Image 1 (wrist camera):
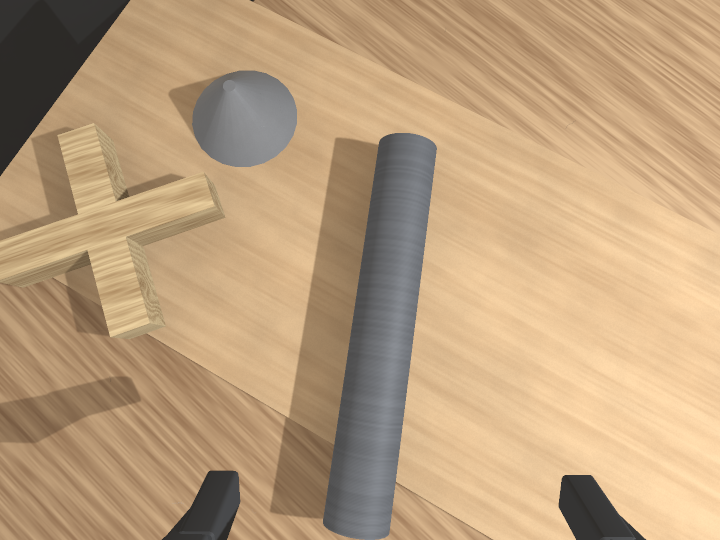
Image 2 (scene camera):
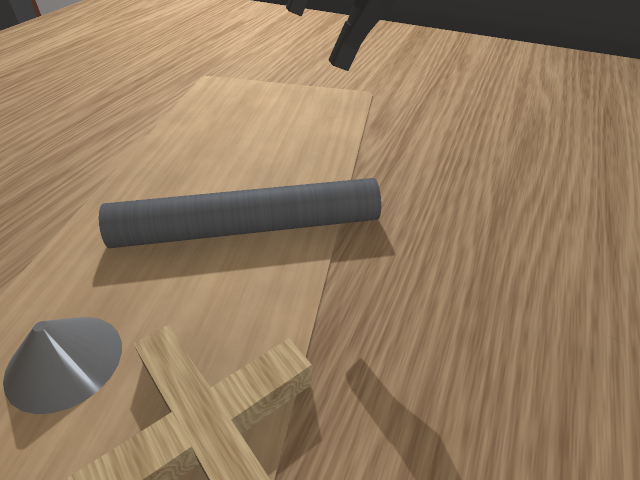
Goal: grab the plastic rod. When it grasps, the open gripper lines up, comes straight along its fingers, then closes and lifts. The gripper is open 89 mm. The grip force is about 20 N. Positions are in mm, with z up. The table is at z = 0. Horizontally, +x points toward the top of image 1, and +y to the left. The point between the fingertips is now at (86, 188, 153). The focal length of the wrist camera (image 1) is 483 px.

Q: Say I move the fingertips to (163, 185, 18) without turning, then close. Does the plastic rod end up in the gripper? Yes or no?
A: Yes
